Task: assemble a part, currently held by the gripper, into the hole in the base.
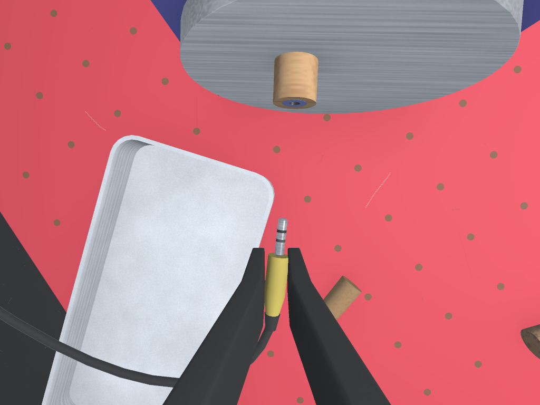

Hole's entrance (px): [294, 103]
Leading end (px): [283, 218]
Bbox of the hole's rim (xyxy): [289, 101, 300, 104]
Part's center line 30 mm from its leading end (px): [274, 297]
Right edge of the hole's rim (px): [300, 103]
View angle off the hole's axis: 75°
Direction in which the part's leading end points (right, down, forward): [0.11, -0.99, -0.06]
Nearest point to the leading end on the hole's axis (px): [289, 218]
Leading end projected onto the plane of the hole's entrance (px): [287, 101]
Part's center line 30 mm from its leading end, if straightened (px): [279, 297]

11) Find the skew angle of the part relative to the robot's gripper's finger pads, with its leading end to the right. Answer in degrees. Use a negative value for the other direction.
7

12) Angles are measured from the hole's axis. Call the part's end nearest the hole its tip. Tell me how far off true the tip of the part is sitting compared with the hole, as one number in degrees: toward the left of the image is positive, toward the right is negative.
-4°

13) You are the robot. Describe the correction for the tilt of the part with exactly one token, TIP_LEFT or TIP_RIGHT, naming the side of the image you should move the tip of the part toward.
TIP_LEFT
